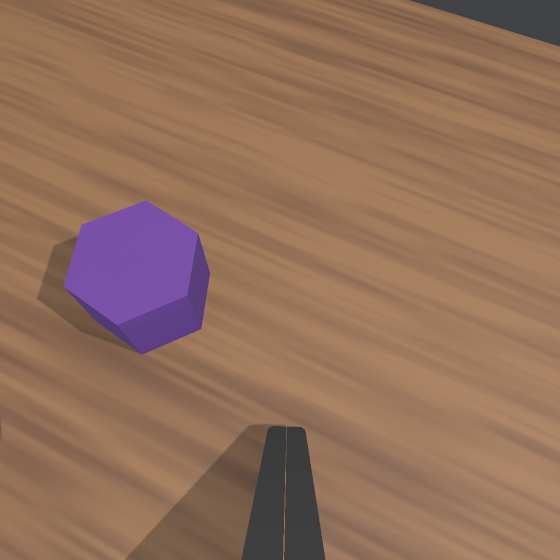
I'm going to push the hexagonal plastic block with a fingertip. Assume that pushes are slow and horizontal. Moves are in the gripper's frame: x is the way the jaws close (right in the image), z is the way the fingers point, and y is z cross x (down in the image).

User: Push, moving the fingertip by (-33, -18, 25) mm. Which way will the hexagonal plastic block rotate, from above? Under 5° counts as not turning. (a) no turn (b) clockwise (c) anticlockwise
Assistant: a

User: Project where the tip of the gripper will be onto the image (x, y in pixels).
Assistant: (176, 320)

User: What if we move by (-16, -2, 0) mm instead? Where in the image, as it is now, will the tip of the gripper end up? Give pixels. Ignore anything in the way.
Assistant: (227, 425)

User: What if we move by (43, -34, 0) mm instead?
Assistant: (471, 331)
